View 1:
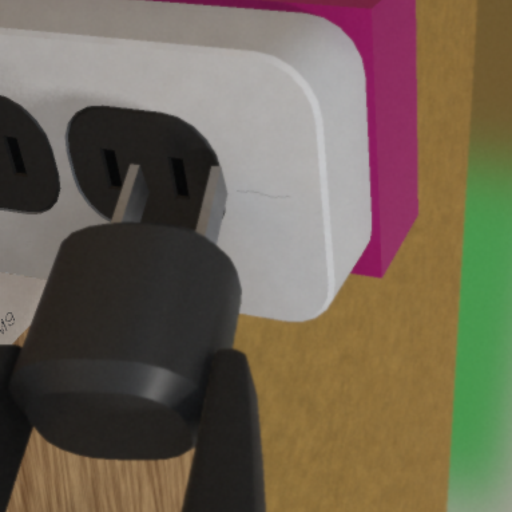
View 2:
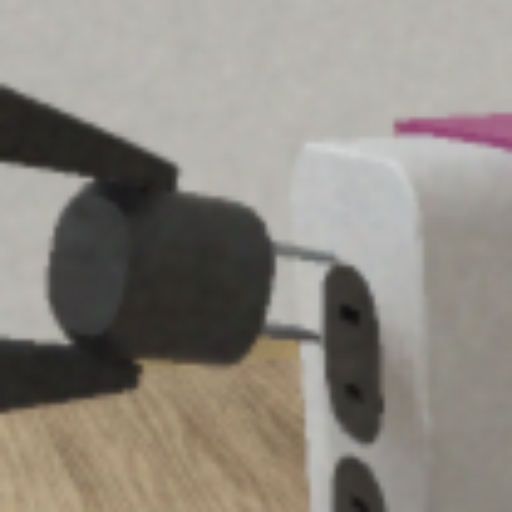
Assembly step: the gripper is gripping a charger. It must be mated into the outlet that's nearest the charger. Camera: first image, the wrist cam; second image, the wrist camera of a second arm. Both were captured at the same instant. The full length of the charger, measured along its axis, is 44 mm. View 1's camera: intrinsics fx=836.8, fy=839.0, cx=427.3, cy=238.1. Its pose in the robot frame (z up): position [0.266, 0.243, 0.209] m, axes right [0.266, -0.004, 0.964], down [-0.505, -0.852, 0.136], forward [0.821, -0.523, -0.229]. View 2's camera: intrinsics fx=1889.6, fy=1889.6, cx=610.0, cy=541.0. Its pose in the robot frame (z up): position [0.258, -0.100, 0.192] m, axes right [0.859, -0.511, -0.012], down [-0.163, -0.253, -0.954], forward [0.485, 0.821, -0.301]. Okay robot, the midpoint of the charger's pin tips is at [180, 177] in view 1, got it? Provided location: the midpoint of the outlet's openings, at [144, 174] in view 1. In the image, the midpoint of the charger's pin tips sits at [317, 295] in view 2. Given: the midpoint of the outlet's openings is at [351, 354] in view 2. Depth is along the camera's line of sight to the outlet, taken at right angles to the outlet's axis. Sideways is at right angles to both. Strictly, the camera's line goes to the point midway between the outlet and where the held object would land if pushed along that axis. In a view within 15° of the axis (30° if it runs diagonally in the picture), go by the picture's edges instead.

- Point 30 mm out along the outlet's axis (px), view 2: [170, 376]

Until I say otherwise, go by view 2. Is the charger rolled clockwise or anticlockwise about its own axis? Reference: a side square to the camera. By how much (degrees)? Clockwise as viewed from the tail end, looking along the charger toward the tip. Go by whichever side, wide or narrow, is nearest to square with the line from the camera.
7.2° clockwise
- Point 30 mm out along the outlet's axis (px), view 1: [26, 270]
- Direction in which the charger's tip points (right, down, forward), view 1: [0.01, -0.77, 0.64]
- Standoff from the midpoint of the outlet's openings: 4 mm

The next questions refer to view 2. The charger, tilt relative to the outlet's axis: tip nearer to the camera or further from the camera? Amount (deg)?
21.7° further

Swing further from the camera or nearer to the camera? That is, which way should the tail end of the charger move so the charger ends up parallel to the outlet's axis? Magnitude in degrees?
21.7° further
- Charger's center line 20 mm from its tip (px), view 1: [152, 278]

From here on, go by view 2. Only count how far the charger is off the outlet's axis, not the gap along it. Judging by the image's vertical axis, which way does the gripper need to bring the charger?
Down
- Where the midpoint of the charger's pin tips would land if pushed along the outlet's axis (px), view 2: [341, 293]

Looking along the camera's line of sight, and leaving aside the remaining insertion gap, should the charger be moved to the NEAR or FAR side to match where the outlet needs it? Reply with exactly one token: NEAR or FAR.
NEAR

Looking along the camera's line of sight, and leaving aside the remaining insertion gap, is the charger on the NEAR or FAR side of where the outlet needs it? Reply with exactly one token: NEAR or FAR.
FAR
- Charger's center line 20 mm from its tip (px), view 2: [218, 282]
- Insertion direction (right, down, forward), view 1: [0.27, -0.51, 0.82]

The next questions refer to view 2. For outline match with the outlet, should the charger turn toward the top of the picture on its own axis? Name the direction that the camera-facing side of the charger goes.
Yes
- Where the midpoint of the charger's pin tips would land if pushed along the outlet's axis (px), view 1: [193, 166]

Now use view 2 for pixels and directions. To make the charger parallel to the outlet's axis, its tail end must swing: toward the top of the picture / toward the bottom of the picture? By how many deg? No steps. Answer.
9.9° down

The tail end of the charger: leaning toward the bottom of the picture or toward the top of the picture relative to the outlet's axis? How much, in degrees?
9.9° up

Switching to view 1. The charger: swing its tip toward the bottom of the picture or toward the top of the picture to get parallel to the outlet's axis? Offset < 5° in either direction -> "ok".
Down
